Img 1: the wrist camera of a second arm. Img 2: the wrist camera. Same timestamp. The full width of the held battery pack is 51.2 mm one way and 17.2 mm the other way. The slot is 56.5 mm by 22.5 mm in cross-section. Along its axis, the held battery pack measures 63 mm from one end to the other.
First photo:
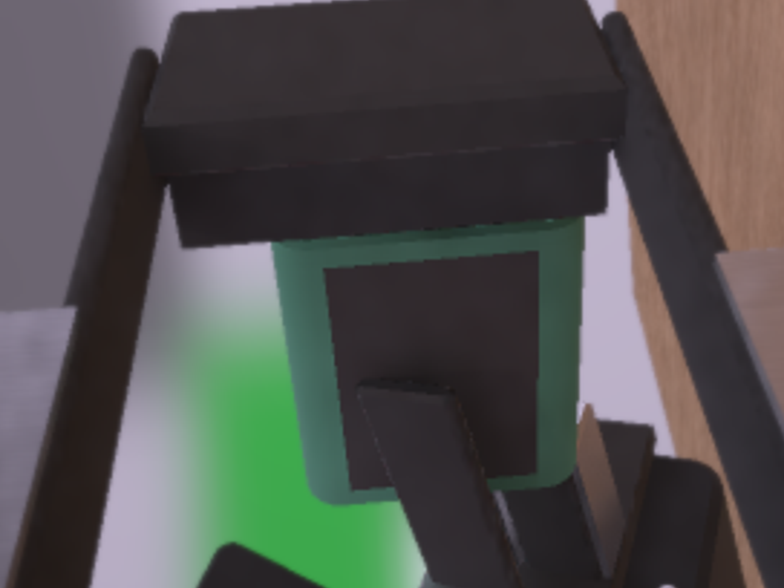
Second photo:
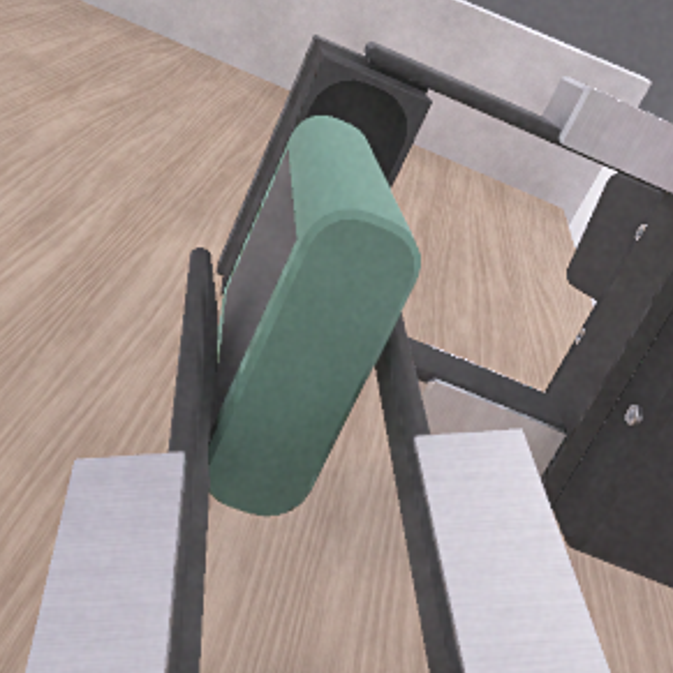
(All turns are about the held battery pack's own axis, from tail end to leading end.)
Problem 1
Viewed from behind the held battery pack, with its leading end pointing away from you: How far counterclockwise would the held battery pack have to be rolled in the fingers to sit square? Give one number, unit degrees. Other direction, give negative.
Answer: 26.1
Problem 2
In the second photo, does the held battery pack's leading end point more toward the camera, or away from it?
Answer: Away
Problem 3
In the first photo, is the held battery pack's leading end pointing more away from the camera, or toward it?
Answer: Toward
